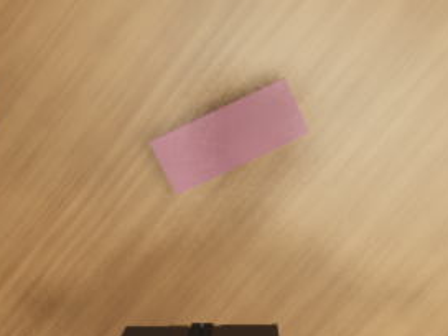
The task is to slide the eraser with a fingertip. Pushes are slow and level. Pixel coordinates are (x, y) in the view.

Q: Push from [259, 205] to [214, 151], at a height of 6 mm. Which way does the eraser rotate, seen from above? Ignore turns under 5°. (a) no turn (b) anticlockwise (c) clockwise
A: c
